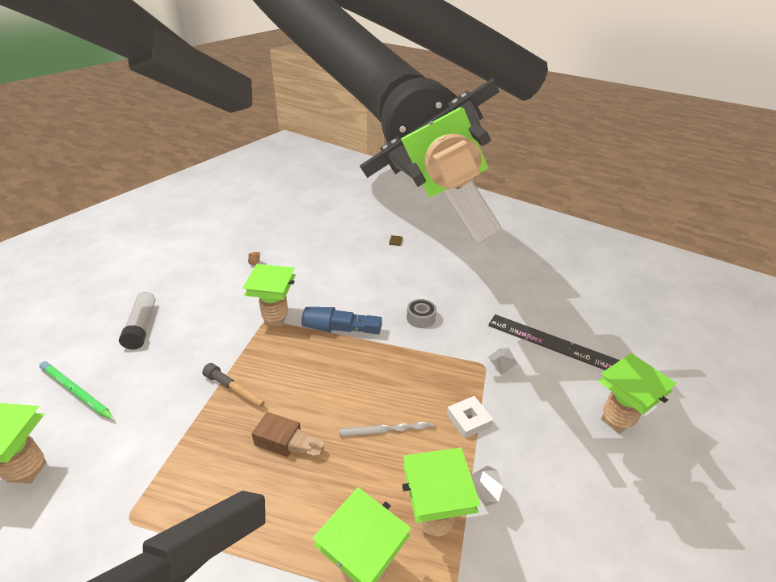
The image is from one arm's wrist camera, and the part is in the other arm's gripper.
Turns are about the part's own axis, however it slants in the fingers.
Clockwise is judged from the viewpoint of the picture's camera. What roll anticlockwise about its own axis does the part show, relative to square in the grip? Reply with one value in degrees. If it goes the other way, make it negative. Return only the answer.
-5
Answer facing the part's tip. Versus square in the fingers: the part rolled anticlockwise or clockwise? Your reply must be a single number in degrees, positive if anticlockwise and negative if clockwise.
-5
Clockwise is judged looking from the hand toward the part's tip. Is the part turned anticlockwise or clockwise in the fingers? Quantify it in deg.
Anticlockwise, 5 degrees
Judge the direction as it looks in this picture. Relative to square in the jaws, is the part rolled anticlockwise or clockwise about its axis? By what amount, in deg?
Clockwise, 5 degrees
